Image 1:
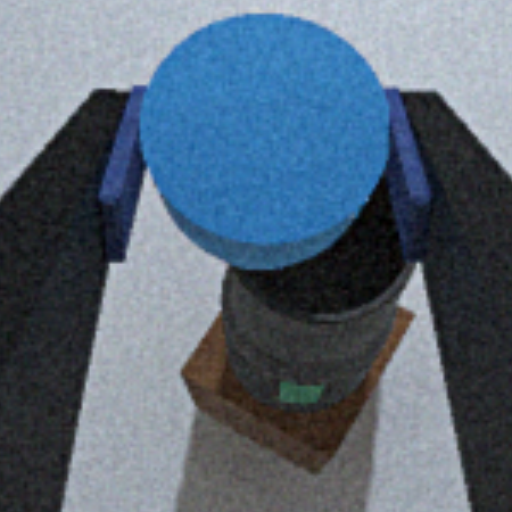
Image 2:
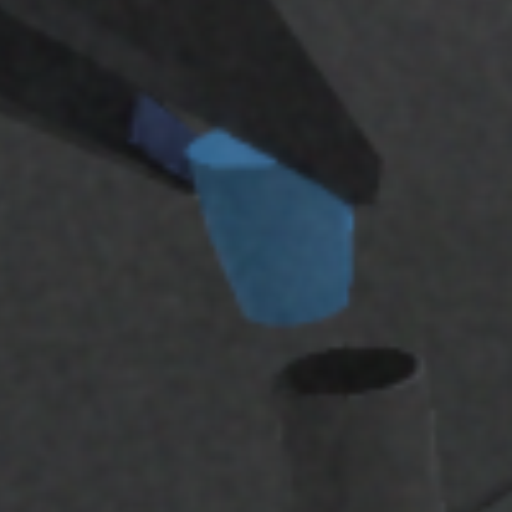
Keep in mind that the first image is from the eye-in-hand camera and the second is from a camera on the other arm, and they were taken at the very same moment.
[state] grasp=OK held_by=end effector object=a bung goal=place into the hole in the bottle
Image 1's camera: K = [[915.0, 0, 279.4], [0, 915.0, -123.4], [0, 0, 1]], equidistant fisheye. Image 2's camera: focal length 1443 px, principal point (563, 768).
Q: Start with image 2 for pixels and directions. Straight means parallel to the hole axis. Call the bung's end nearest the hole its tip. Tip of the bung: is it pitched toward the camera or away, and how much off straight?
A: Away, 4°
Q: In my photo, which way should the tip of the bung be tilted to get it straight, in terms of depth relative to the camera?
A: Toward the camera
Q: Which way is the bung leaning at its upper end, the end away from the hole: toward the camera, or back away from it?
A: Toward the camera
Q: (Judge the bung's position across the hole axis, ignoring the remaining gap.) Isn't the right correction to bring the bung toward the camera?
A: Yes
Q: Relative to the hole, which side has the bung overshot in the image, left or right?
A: Left
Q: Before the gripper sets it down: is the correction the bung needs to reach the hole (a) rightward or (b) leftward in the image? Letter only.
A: a
